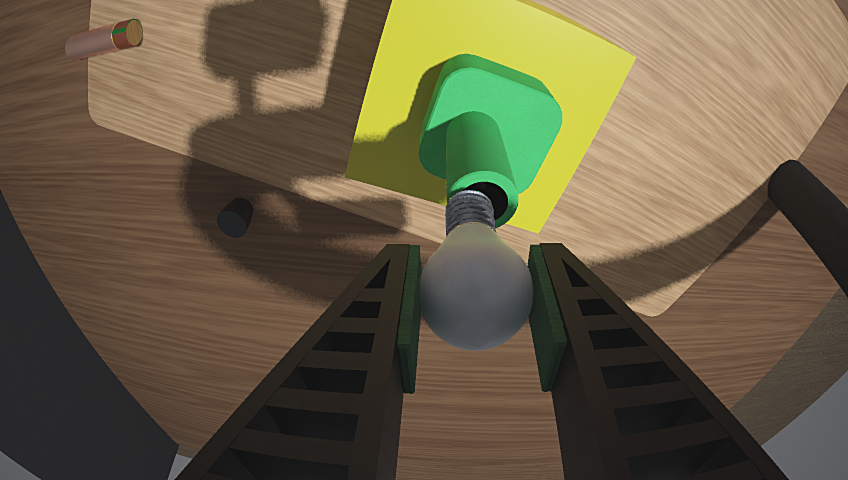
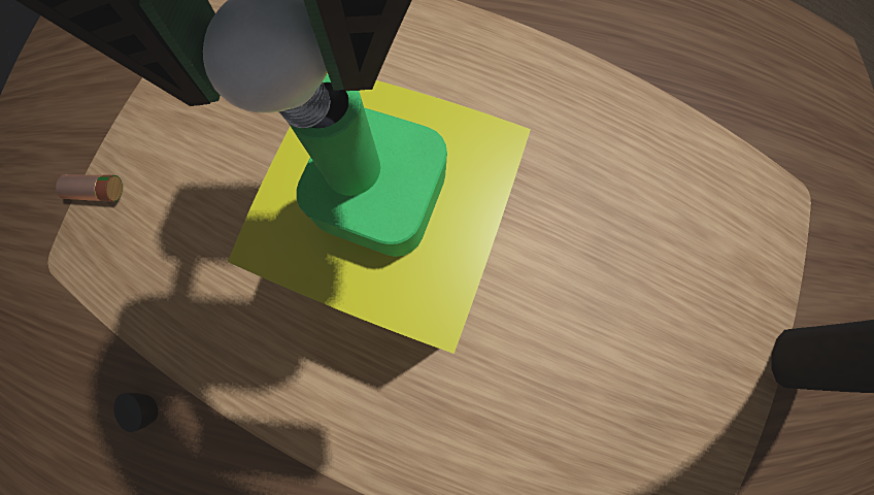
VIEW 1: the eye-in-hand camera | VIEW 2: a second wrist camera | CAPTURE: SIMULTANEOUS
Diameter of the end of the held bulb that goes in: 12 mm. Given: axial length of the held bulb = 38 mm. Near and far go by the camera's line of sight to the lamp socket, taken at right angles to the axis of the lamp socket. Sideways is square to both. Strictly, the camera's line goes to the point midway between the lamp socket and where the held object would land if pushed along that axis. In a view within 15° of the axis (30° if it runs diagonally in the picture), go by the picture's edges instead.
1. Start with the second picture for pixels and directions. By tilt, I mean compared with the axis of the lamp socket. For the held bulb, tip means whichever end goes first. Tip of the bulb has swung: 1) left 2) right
2
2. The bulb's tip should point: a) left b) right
a
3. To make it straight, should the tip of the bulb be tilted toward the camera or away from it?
The tip should be tilted 6.2° toward the camera.
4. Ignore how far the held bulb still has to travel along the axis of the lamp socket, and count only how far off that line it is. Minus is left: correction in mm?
3 mm
